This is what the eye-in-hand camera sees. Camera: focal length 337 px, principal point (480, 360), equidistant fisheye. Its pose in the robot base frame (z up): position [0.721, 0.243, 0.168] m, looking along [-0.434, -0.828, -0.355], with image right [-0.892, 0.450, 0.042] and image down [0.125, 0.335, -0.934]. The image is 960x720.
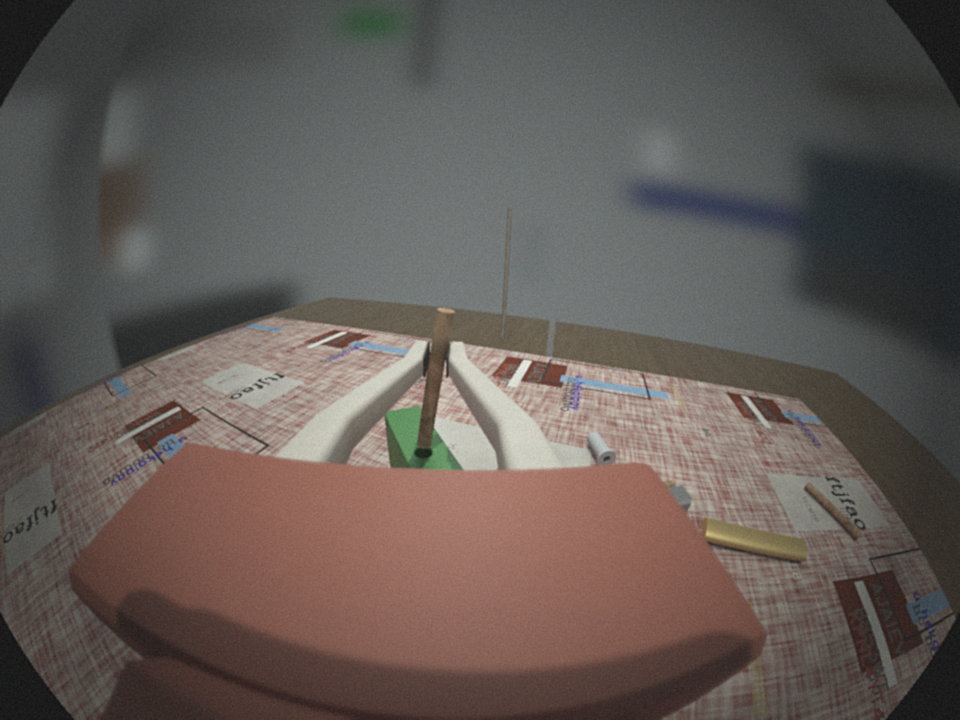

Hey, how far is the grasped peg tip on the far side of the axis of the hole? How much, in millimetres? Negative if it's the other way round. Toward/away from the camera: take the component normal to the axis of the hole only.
3.5
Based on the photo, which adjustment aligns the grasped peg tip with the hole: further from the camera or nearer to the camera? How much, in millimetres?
nearer, 3.5 mm
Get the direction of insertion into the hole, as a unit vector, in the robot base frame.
[0.00, 0.00, -1.00]
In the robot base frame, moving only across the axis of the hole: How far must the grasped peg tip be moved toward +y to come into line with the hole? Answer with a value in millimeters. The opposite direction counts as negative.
3.2
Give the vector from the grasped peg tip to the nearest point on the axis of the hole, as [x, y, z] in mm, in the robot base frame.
[1.6, 3.2, 0.0]
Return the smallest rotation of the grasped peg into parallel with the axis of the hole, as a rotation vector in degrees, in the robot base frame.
[4, 8, 0]
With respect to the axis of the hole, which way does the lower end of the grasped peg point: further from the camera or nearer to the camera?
further
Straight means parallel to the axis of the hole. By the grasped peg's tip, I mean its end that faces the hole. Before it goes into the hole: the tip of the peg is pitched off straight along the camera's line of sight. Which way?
Away from the lens
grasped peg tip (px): (424, 444)
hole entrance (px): (423, 452)
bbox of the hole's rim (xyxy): [414, 447, 432, 457]
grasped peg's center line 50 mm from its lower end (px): (436, 365)
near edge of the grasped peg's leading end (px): (424, 448)
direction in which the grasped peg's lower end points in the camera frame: [-0.20, 0.92, 0.35]
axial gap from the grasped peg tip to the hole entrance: 3.3 mm
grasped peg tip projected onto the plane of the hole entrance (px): (424, 448)
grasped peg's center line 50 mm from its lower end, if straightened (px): (421, 363)
